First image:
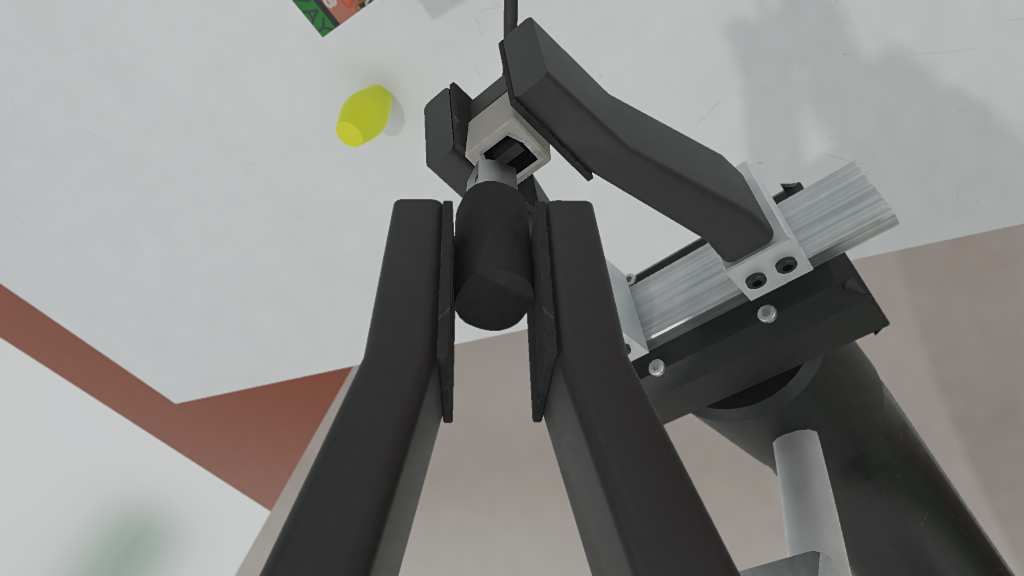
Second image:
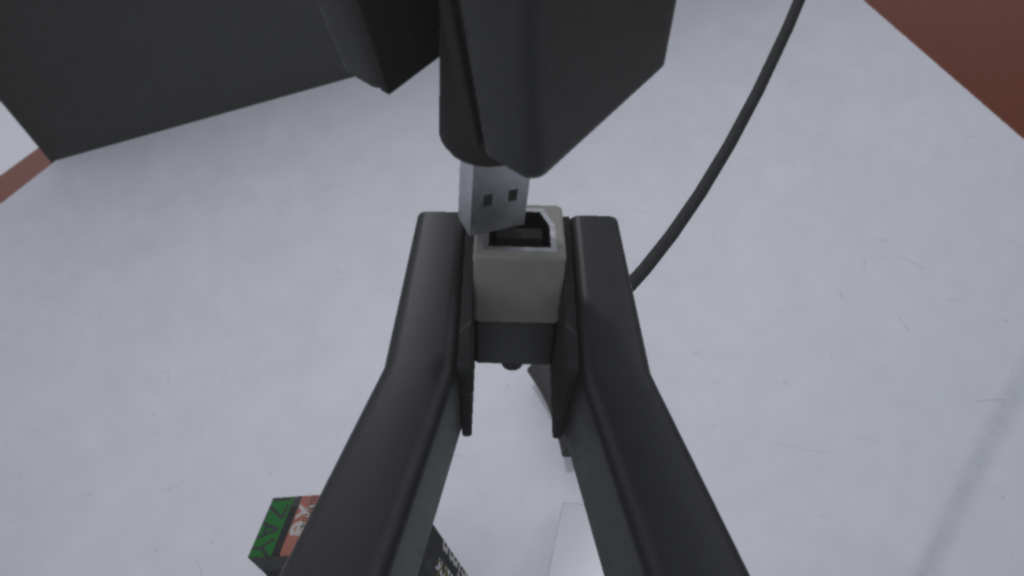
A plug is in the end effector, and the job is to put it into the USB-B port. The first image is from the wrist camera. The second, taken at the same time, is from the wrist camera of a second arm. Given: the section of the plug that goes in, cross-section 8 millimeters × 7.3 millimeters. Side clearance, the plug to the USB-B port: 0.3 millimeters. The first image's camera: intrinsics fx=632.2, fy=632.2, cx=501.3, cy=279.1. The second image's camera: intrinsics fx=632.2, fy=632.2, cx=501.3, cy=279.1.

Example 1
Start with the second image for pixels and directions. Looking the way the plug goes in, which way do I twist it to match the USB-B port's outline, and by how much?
Clockwise, 24°
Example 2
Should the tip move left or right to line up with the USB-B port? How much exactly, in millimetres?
5 mm right
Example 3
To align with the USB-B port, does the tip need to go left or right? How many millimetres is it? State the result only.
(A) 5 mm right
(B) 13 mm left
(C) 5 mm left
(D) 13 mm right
A
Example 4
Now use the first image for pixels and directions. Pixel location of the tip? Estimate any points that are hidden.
[489, 177]
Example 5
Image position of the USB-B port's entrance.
[508, 158]
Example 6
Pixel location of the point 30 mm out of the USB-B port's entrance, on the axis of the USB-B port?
[508, 255]
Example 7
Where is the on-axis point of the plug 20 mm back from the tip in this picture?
[491, 237]
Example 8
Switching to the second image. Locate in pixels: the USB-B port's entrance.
[519, 228]
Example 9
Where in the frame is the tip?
[486, 215]
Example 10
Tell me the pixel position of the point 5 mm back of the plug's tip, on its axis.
[489, 185]
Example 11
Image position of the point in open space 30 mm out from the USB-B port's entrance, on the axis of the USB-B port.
[531, 14]
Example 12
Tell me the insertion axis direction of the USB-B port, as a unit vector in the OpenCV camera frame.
[-0.02, 0.72, 0.70]
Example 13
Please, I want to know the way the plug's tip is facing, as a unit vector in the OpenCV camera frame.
[-0.08, 0.71, 0.70]
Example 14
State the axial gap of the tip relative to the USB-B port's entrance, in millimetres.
2
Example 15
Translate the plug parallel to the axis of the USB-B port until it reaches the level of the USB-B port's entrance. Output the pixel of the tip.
[486, 227]
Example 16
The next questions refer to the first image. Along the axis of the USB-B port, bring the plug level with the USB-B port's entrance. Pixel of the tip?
[490, 171]
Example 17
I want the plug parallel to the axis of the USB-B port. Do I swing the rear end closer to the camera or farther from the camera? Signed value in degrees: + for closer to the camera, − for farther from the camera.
-2
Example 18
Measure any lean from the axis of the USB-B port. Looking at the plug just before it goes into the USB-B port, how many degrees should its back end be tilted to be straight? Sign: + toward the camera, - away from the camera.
-2°
